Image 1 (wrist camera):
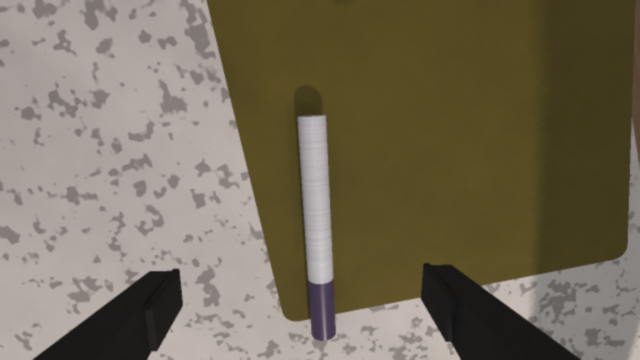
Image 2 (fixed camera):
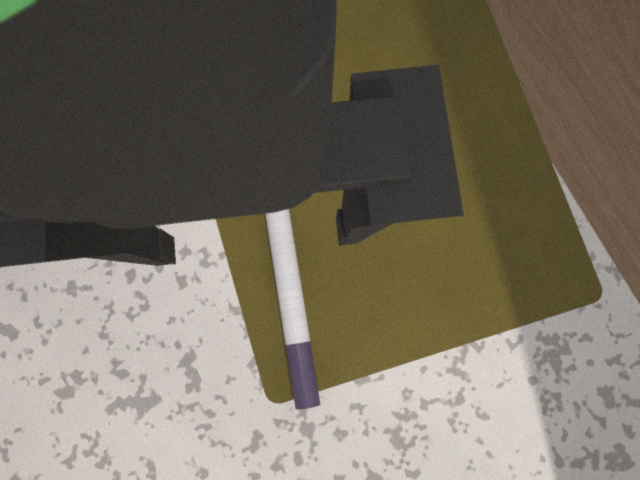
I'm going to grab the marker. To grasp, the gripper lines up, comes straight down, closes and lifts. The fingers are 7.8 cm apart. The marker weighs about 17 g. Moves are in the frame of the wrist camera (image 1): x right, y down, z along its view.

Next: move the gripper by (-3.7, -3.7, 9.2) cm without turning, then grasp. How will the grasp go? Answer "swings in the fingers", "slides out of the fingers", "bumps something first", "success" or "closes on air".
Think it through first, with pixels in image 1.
Open fingertips: (181, 174) and (314, 173)
Their height above the table: 0.4 cm
Way in: a finger hits the marker at (316, 188).
Answer: bumps something first

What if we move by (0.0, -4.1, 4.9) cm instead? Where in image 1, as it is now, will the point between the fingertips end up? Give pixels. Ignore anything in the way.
(308, 164)

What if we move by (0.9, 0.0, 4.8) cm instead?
(328, 253)
